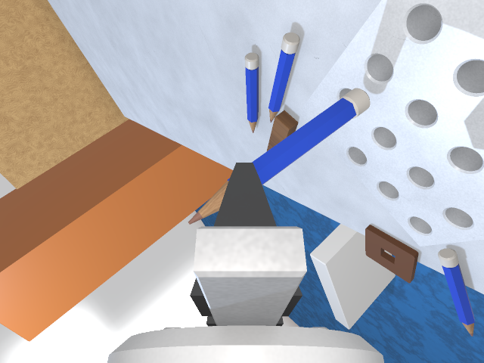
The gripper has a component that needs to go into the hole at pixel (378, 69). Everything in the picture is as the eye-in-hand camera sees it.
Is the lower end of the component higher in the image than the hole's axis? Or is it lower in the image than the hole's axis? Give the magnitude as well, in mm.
4.8 mm lower

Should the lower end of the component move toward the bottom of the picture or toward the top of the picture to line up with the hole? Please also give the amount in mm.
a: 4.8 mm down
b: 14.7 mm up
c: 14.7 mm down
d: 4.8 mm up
d

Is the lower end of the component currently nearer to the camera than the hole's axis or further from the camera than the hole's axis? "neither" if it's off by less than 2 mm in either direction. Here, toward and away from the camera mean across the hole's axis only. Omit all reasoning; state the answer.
Further

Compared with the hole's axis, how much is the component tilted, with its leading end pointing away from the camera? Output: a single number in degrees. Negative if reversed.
-5

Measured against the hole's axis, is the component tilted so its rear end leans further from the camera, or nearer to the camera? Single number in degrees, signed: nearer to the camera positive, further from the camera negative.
-5
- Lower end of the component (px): [361, 98]
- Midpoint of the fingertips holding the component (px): [244, 176]
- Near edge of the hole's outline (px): [387, 61]
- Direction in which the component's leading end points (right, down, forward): [0.79, -0.57, 0.22]
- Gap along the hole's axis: 5.8 mm
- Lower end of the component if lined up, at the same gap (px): [369, 76]
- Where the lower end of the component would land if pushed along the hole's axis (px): [370, 91]
